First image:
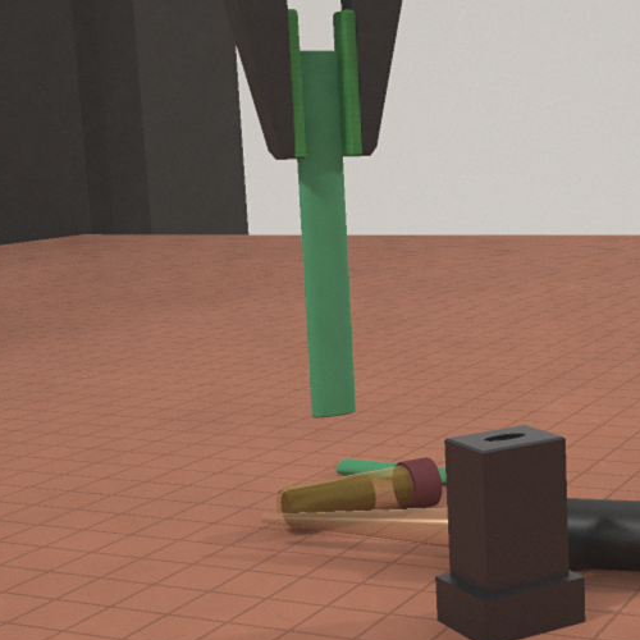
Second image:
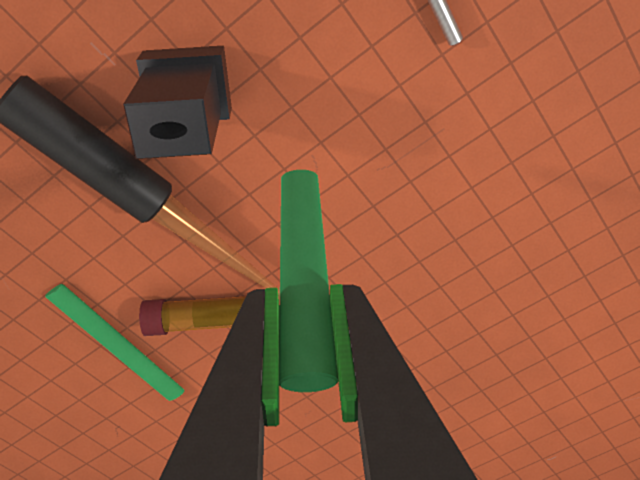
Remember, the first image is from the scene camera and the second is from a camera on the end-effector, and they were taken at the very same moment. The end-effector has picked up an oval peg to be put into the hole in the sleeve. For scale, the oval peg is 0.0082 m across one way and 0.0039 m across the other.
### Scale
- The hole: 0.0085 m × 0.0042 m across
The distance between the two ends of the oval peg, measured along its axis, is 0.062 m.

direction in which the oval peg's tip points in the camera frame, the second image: [-0.03, -0.55, 0.83]
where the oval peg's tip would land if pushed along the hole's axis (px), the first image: [336, 451]
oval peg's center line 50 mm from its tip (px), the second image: [306, 327]
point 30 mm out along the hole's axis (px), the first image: [499, 270]
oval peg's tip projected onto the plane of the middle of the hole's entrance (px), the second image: [298, 163]
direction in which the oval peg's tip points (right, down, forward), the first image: [0.03, 0.98, 0.18]
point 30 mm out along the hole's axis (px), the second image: [142, 195]
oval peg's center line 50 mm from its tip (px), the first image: [318, 122]
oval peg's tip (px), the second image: [299, 176]
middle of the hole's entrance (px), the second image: [168, 130]

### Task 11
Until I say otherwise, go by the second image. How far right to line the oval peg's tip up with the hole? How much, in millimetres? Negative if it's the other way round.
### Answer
-30.2

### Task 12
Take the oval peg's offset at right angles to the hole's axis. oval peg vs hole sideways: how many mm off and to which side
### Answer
30.2 mm, right
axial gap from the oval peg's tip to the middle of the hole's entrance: 6.6 mm
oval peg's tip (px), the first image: [334, 414]

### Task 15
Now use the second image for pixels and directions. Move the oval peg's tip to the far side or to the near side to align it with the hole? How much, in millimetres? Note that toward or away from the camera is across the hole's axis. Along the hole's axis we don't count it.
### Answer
near side, 2.6 mm

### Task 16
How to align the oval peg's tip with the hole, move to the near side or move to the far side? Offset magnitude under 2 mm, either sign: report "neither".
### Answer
near side
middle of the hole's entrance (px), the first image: [504, 437]

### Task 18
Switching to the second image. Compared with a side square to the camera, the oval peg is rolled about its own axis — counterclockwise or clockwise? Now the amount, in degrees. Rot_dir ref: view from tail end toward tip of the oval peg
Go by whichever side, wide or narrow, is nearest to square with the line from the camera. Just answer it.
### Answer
0 degrees
